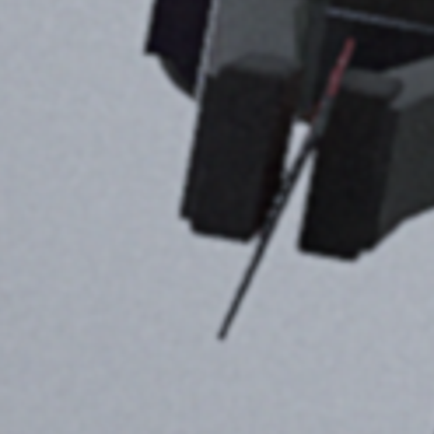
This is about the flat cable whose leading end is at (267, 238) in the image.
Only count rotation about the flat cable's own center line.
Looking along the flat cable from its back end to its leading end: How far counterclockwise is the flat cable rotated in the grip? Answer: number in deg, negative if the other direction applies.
15.0

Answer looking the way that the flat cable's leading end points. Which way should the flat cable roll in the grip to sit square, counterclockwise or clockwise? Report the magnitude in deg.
clockwise, 15.0°

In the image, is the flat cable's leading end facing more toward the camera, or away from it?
toward

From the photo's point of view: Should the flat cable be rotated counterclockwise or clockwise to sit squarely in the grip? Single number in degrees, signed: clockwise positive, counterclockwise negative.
-15.0
